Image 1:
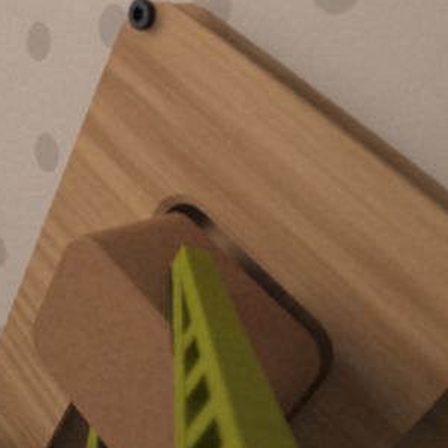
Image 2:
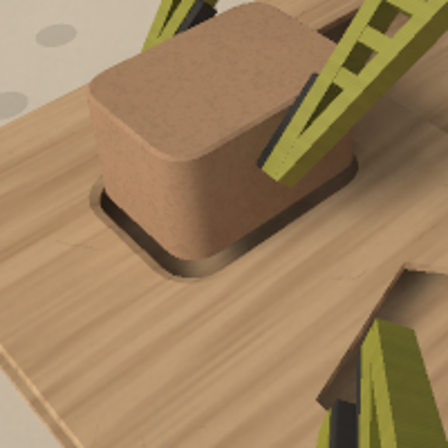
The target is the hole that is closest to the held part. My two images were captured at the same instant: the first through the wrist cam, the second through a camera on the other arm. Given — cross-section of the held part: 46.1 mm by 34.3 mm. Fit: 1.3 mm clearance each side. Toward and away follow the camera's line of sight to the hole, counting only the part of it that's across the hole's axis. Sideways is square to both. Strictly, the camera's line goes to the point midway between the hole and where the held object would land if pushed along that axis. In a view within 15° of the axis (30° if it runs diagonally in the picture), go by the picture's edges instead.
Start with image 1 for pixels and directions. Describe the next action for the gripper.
It's lined up and straight, so push it straight in.
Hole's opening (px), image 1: (215, 329)
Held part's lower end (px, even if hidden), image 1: (211, 332)
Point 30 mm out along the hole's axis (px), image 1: (106, 375)
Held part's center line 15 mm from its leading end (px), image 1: (160, 354)
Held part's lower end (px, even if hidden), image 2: (231, 170)
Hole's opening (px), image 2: (231, 176)
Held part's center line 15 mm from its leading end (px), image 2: (225, 115)
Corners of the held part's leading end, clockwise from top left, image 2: (97, 184), (264, 90), (362, 157), (191, 270)
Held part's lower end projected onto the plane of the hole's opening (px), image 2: (232, 175)
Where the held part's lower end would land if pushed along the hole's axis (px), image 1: (216, 330)
